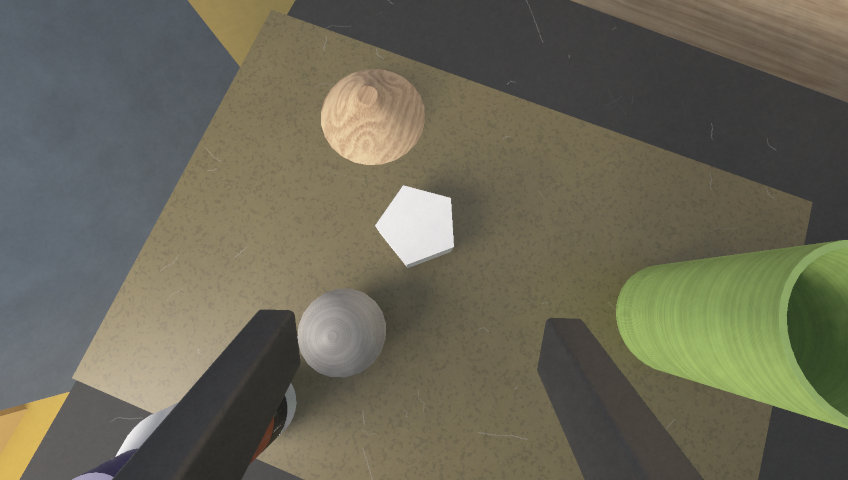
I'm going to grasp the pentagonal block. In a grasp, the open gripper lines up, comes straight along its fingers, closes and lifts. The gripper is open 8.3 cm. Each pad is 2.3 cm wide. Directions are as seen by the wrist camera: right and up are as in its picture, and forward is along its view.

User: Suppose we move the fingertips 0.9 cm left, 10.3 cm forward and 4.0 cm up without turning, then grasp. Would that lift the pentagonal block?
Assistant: No.
